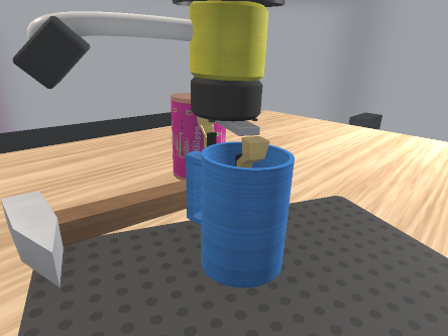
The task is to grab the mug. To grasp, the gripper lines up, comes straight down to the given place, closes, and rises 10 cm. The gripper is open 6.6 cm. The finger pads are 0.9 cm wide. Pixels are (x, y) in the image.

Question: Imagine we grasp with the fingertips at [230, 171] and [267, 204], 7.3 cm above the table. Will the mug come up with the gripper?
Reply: No.
